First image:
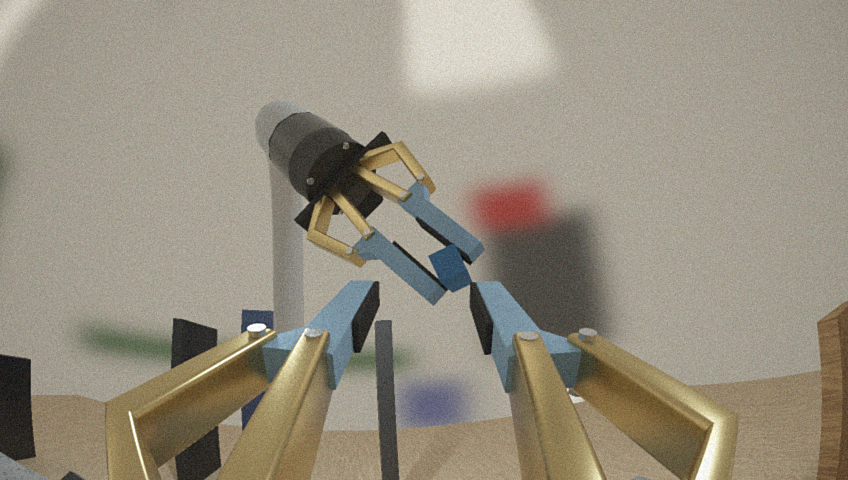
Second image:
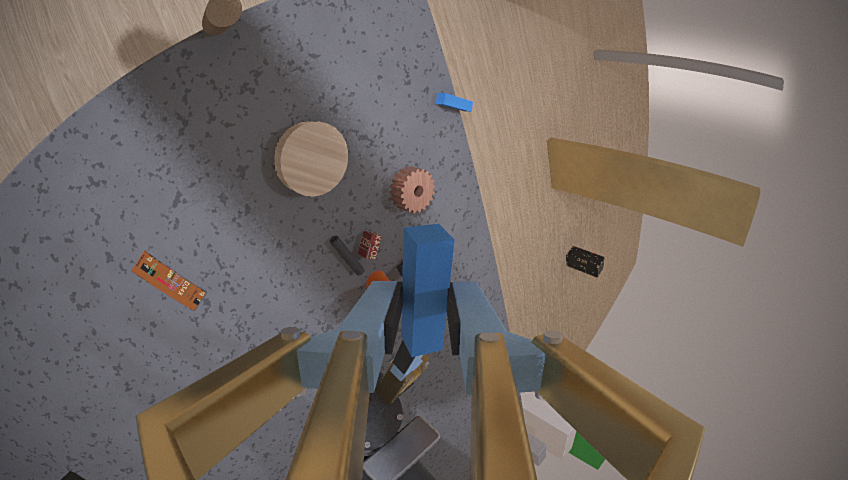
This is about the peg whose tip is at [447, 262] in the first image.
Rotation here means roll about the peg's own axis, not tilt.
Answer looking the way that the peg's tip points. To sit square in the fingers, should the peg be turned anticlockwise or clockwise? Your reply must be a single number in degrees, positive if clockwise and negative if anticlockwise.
22
